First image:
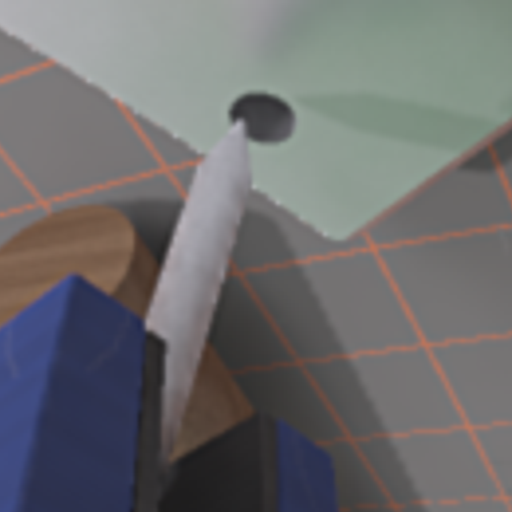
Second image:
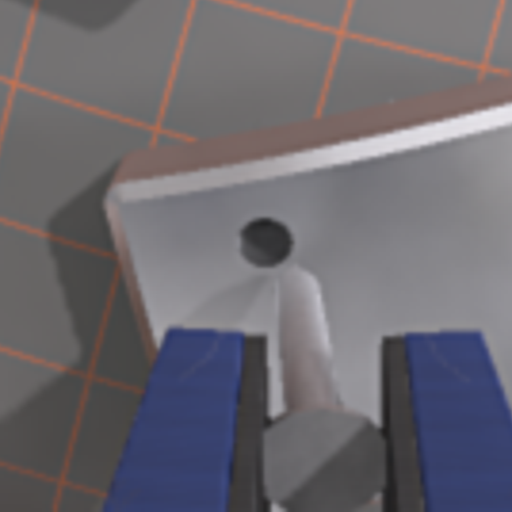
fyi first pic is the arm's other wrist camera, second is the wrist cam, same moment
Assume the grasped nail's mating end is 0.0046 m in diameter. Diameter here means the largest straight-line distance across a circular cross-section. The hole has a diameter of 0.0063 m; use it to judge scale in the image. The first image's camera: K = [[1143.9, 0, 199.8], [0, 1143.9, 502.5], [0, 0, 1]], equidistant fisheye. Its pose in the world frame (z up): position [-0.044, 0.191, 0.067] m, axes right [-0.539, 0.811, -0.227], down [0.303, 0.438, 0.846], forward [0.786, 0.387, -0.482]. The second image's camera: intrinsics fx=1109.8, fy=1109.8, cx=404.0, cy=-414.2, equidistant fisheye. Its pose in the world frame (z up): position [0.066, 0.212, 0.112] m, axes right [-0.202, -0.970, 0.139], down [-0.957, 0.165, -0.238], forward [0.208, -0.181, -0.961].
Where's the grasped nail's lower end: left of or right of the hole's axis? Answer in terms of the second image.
right
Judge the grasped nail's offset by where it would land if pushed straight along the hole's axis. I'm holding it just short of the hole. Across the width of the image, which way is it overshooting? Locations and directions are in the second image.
To the right.
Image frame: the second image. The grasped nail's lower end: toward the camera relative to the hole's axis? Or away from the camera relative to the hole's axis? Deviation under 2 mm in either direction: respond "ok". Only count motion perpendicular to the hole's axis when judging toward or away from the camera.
ok
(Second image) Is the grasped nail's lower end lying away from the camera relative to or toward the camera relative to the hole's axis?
away
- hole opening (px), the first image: [262, 118]
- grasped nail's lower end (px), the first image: [241, 122]
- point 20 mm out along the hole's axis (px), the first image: [215, 276]
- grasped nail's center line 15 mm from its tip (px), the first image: [202, 244]
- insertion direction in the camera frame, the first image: [0.23, -0.85, 0.48]
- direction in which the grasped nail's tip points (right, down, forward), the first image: [0.23, -0.85, 0.48]
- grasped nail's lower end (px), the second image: [293, 267]
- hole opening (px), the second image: [265, 242]
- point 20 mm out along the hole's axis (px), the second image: [269, 309]
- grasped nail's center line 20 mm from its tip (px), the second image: [303, 340]
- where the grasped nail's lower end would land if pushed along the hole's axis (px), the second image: [291, 253]
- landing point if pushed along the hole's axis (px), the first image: [251, 91]
